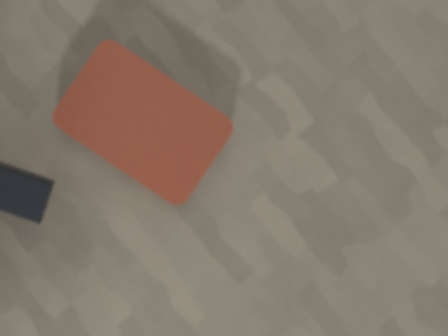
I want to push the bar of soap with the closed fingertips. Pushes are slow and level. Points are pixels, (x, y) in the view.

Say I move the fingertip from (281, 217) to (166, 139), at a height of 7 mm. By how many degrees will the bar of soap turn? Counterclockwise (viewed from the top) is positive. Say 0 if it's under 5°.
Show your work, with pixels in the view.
In the view, it goes mostly left.
The center of mass is at (142, 123).
The push's line passes through the center of mass.
Pushing left, through the center of mass, slides it with almost no turn.
Answer: 0
